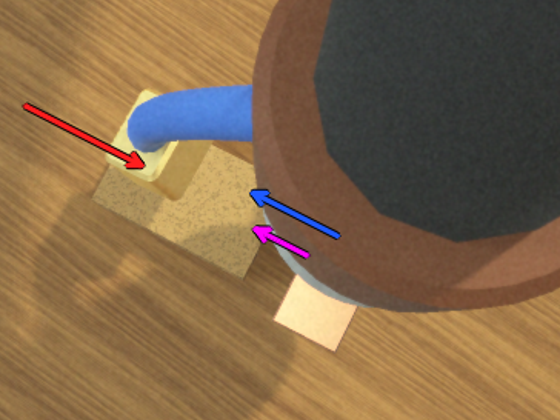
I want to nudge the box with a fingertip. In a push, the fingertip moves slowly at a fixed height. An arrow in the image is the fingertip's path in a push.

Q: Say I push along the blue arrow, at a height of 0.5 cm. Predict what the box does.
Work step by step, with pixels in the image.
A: The push goes from (337, 235) to (253, 192).
In the image, it goes mostly left.
The center of mass is at (193, 196).
The push's line passes above the center of mass.
Pushing left, above the center of mass, turns it counterclockwise.
Answer: It slides, and turns counterclockwise by about 5° (seen from above).
